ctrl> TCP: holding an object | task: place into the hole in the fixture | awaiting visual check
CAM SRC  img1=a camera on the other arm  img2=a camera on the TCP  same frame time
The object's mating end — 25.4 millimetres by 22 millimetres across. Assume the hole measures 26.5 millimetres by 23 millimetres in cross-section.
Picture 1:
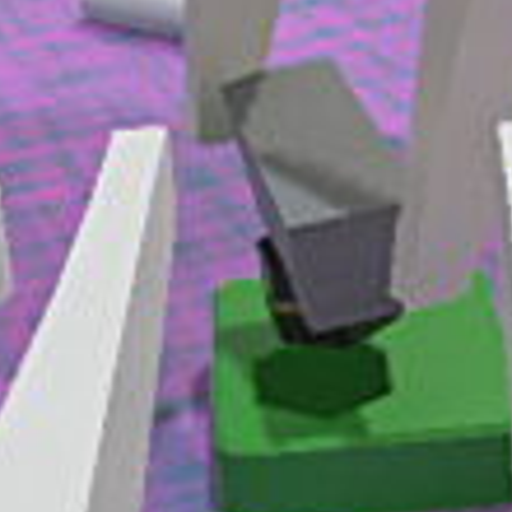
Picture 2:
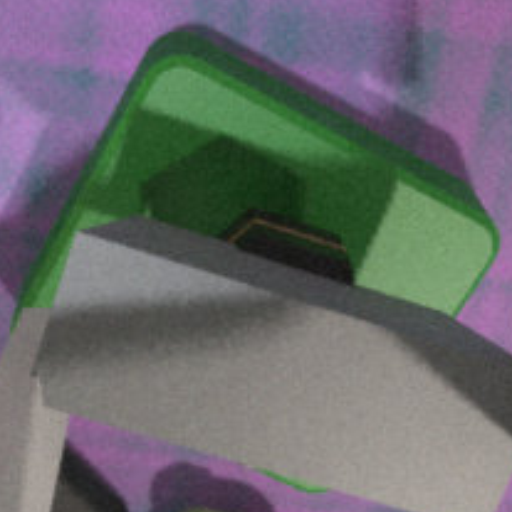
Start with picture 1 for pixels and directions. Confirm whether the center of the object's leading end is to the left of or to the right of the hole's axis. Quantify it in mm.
2.7 mm right

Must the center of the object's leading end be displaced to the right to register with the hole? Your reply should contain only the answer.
No

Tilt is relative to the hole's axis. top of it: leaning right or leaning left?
left

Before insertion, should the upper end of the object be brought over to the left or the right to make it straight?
right

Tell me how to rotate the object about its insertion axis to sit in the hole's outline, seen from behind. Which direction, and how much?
Clockwise, 10 degrees

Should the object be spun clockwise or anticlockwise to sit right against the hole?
clockwise

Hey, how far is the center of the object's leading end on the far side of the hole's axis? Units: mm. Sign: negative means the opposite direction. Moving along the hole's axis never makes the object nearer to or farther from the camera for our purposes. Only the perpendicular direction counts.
+8.3

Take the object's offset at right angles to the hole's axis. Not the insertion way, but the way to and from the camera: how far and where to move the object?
8.3 mm closer to the camera

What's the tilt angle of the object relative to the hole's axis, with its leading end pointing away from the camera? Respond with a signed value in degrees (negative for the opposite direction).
+1

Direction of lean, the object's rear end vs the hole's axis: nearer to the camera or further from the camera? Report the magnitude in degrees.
1° nearer
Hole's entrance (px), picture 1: x=322, y=375
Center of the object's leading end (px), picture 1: x=334, y=313
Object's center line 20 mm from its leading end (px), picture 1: x=321, y=214
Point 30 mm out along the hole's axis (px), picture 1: x=313, y=223
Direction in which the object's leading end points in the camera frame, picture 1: [0.12, 0.88, 0.47]
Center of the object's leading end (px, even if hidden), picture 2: x=267, y=289
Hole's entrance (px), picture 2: x=224, y=227
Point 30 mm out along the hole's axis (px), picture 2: x=233, y=312
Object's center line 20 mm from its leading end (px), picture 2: x=280, y=342
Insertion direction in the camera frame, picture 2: [-0.06, -0.43, 0.90]
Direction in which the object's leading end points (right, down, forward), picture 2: [-0.07, -0.37, 0.92]
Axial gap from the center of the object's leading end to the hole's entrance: 7.4 mm
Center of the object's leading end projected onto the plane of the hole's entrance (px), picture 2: x=264, y=269
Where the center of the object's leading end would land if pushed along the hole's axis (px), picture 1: x=335, y=349

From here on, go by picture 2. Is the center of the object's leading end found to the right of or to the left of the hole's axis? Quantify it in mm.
4.8 mm right

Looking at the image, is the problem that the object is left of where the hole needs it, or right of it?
It's right of it.
